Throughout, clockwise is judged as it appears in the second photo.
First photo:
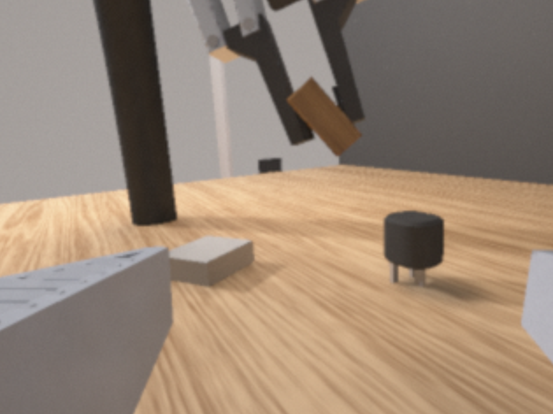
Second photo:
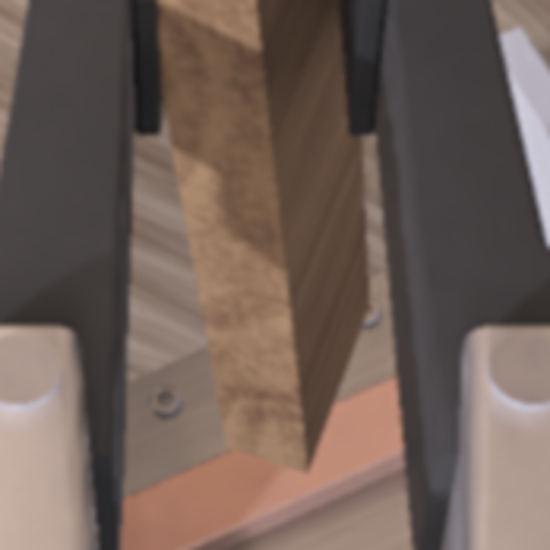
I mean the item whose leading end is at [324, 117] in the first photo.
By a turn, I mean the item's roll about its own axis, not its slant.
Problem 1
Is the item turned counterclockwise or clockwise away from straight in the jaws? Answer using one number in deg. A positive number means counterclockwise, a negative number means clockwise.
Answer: -21
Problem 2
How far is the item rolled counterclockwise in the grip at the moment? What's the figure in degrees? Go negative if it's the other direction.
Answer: -21
